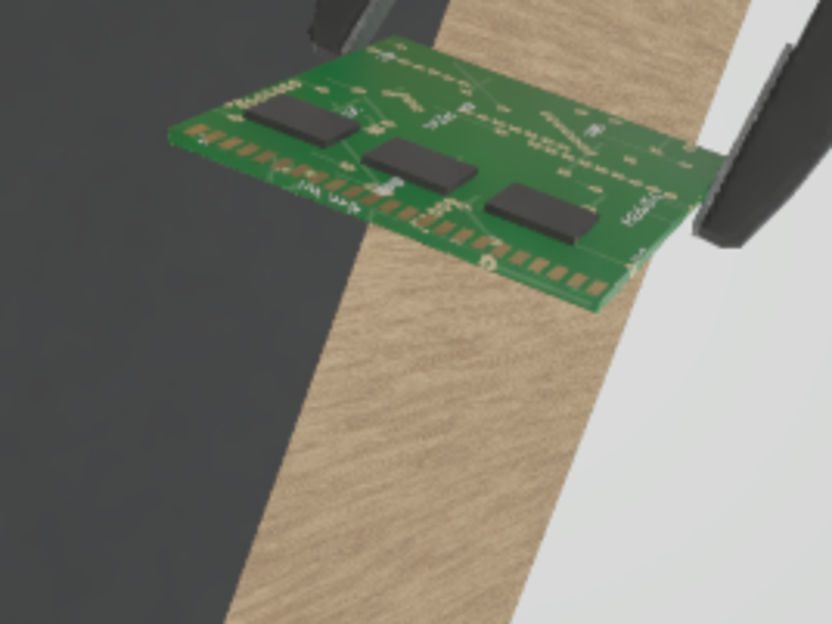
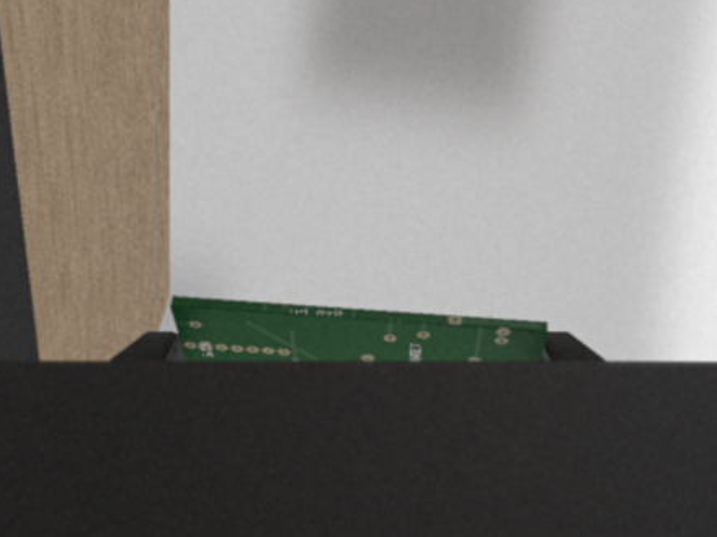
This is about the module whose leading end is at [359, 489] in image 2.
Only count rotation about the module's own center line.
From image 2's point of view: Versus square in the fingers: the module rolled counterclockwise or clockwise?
clockwise

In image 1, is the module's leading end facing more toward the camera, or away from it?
toward
